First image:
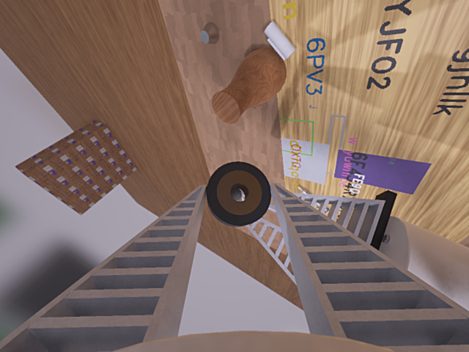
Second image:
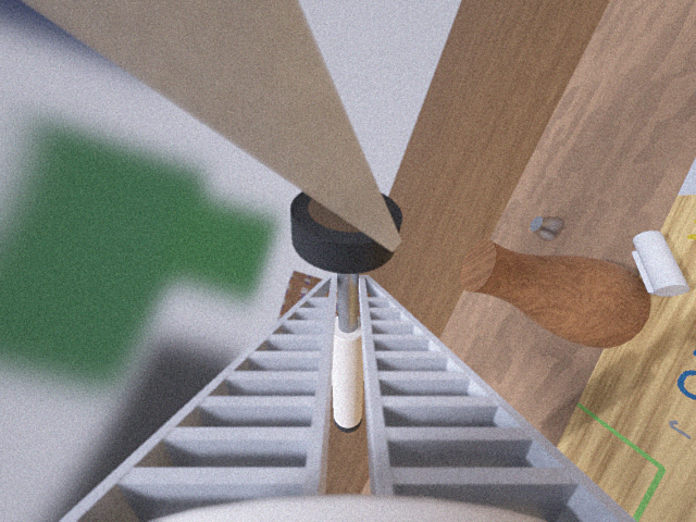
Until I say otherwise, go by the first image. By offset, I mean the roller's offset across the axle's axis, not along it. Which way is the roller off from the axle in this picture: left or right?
right
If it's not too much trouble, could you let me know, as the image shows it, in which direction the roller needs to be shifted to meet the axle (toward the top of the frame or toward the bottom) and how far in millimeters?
Toward the top of the frame, 2 mm
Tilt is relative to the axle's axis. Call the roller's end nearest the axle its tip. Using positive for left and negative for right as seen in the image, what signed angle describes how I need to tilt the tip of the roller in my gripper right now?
-10°
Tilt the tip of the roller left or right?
Right
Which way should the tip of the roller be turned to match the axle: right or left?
Right
